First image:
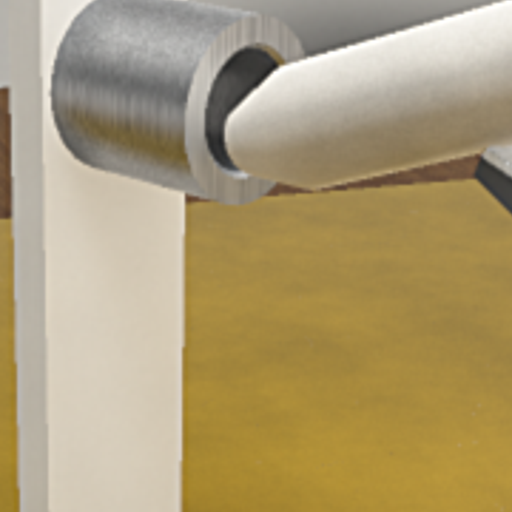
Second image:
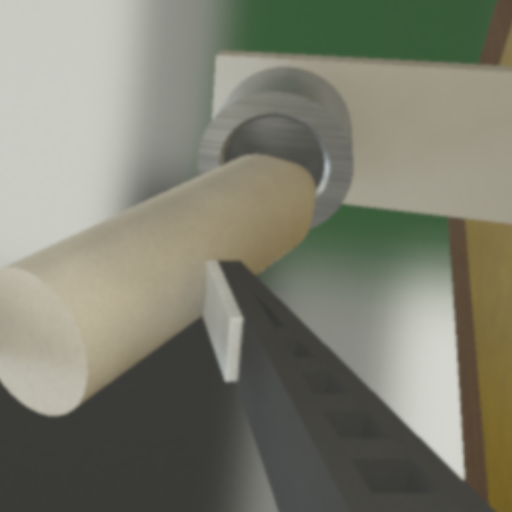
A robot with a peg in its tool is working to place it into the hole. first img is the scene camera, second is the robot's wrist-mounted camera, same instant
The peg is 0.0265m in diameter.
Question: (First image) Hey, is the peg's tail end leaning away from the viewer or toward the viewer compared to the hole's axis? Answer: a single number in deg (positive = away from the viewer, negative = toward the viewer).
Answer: -7

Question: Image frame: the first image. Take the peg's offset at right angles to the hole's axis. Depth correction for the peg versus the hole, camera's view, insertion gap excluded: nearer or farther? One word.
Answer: farther

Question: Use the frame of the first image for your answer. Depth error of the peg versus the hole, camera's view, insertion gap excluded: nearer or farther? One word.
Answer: nearer

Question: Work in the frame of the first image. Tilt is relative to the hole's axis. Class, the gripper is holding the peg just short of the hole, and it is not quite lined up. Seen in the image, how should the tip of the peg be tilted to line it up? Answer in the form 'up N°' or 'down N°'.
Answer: up 20°

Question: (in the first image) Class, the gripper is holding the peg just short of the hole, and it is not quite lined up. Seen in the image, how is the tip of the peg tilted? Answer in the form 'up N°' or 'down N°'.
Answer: down 20°
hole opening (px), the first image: (250, 111)
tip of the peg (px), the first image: (249, 141)
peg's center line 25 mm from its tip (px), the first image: (336, 118)
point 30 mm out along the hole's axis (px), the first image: (360, 136)
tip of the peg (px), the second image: (289, 188)
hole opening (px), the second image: (272, 165)
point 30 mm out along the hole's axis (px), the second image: (262, 202)
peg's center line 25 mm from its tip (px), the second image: (244, 214)
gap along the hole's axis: 4 mm
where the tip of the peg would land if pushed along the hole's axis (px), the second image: (290, 183)
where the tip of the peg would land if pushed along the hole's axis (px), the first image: (235, 137)

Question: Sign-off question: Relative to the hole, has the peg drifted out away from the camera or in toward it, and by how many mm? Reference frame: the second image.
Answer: Out away from the camera, 4 mm

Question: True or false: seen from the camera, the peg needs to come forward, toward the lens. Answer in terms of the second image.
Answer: True

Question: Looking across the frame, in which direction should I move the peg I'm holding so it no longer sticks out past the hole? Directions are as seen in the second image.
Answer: To the left.
